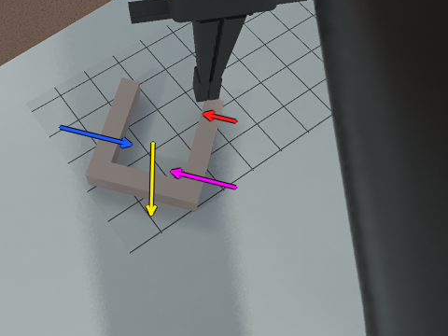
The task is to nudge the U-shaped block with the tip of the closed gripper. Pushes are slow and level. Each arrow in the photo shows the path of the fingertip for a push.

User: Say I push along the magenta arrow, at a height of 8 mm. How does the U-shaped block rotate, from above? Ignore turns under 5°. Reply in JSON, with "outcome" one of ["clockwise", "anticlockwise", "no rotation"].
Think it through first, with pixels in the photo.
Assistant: The push goes from (235, 187) to (172, 171).
In the photo, it goes mostly left.
The center of mass is at (154, 151).
The push's line passes below the center of mass.
Pushing left, below the center of mass, turns it clockwise.
Answer: {"outcome": "clockwise"}
